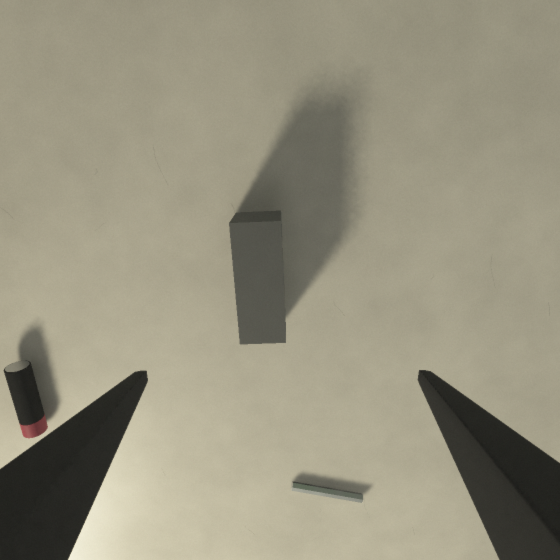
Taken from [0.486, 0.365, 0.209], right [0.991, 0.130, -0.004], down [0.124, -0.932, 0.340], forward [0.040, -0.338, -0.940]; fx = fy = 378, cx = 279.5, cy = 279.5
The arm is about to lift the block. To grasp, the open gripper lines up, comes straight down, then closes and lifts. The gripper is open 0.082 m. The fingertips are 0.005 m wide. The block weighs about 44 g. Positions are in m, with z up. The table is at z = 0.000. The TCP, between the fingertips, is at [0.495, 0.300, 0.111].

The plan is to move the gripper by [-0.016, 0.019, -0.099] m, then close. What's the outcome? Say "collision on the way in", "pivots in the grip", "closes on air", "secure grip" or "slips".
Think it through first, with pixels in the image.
Open fingertips: [179, 233] and [333, 232]
Their height above the table: 0.013 m
Way in: clear.
The fingers overlap it by 0.017 m from their tips.
Width at the pads: 0.024 m
Once gripped, the pads press on it head-on.
Weight: about 44 g
Center of mass: [260, 276], 0.024 m horizontally from the middle of where it's gripped
The pads can hold that.
Answer: secure grip

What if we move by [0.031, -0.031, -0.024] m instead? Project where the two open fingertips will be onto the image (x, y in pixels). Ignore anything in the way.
[245, 414] and [454, 414]

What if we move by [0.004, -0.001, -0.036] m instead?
[188, 326] and [397, 325]

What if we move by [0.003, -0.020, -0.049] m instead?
[191, 351] and [376, 350]

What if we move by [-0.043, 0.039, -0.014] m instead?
[19, 222] and [292, 221]
